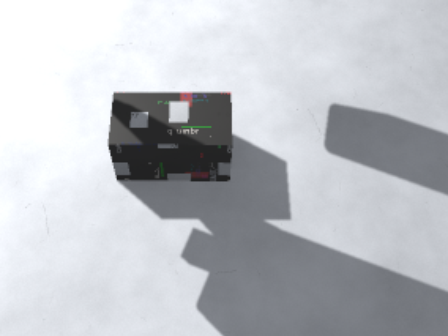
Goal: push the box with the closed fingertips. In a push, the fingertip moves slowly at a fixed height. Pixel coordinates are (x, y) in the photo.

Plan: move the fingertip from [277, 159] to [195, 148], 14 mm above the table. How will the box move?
It slides along with almost no turn.
